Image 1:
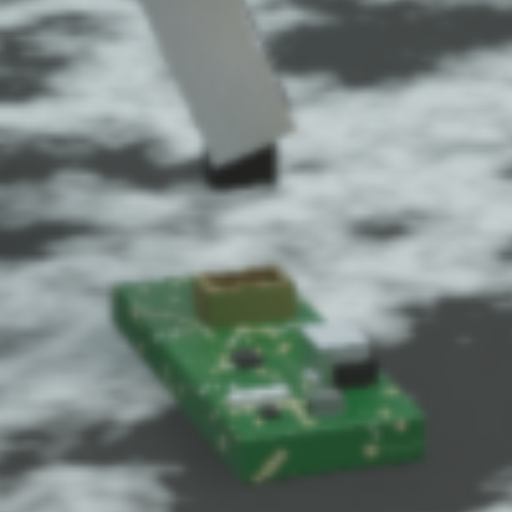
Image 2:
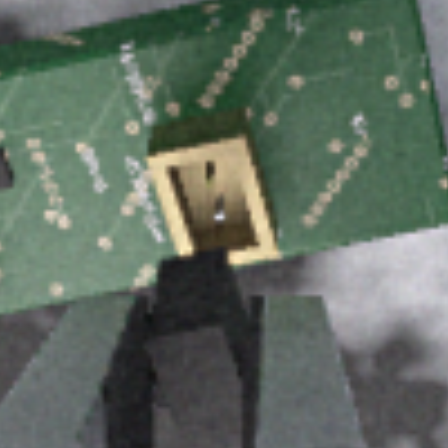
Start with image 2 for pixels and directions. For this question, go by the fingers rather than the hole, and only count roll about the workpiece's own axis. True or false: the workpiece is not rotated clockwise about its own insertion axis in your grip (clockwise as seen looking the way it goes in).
True

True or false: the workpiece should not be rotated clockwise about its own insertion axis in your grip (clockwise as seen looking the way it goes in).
False
